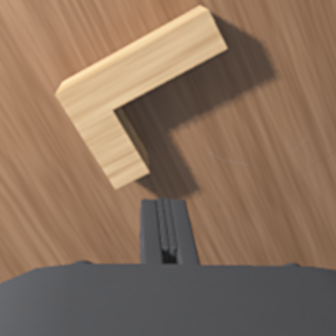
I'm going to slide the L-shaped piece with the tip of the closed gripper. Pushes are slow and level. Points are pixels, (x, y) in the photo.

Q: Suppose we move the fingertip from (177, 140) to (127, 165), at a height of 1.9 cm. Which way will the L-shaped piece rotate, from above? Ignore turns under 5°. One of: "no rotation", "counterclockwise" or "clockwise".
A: clockwise
